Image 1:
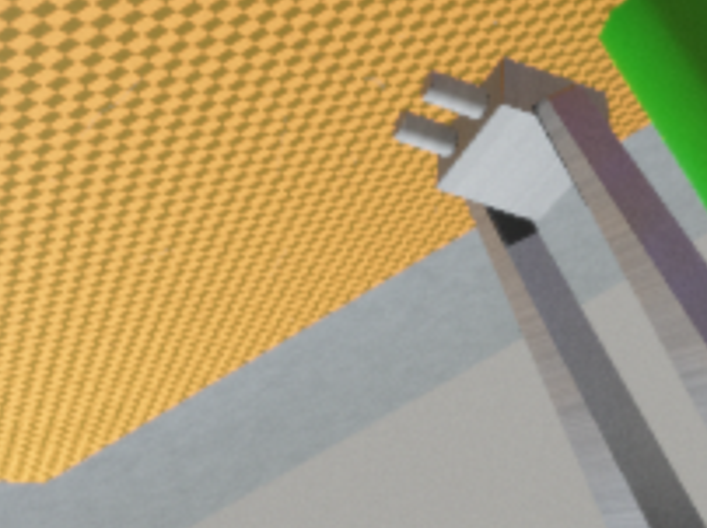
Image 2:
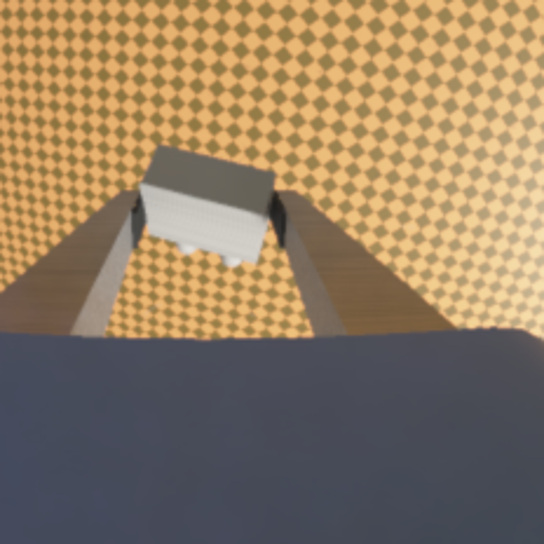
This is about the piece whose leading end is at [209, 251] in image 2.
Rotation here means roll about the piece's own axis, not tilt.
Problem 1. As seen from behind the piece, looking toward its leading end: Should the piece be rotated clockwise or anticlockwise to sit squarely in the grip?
Anticlockwise

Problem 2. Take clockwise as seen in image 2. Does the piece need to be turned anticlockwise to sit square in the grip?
Yes
